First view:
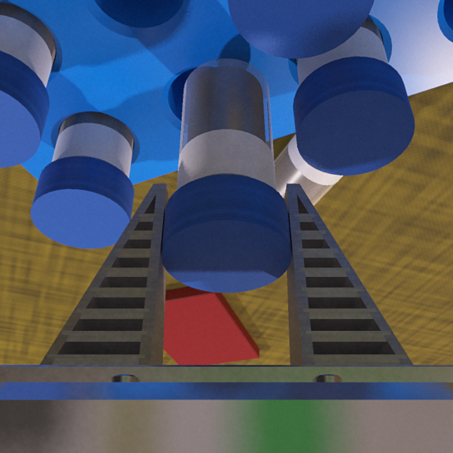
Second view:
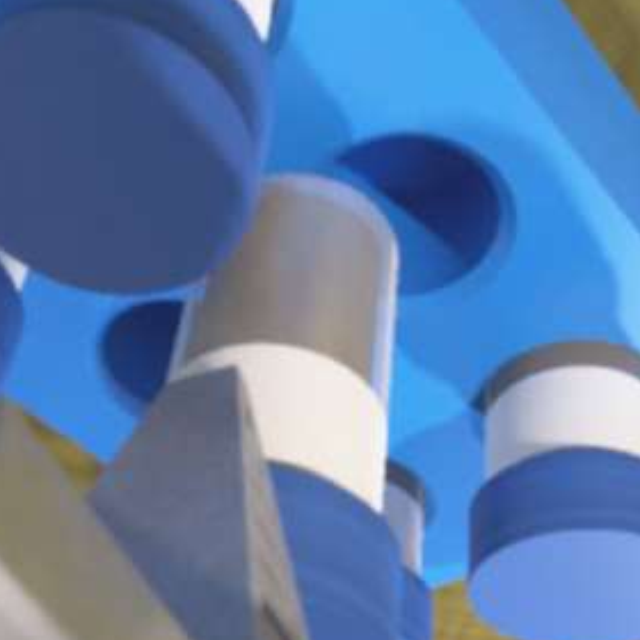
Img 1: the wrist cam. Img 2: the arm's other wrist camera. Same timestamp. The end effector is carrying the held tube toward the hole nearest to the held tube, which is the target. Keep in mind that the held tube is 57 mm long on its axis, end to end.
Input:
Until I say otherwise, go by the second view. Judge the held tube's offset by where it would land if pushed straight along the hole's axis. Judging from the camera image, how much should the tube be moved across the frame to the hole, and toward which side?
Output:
12.0 mm toward the right
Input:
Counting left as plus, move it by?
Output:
-12.0 mm
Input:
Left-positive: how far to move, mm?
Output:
-12.0 mm
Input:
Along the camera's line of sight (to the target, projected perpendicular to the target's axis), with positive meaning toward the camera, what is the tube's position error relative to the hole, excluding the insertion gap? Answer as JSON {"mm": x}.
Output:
{"mm": 1.7}
